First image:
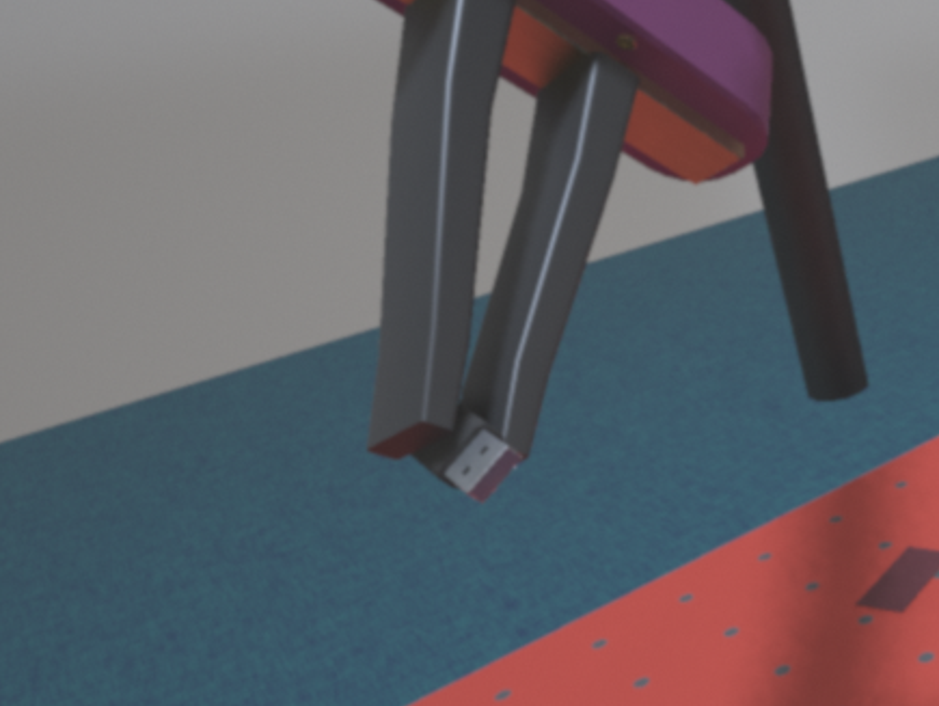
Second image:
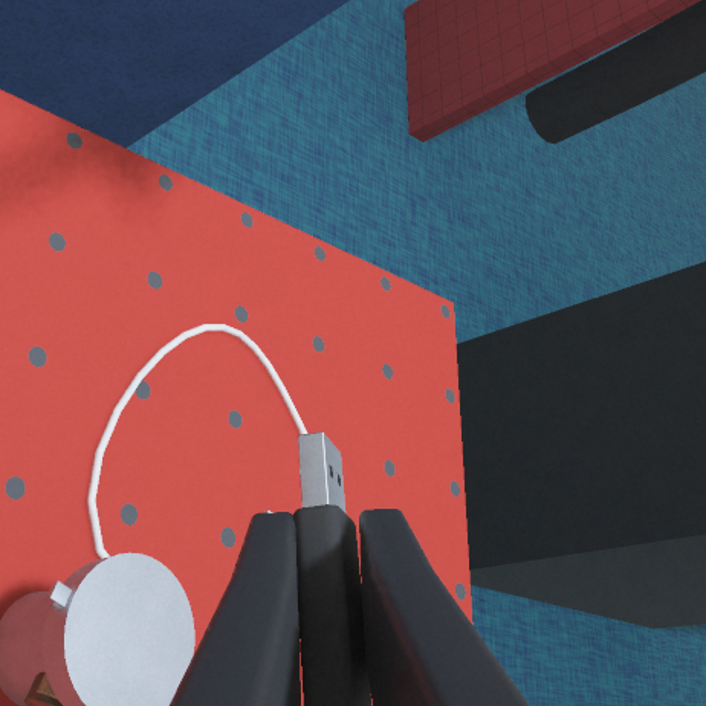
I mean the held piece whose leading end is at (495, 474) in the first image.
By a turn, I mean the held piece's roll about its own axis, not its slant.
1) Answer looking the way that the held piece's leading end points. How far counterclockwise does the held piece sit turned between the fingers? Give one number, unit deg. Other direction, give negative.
15.1
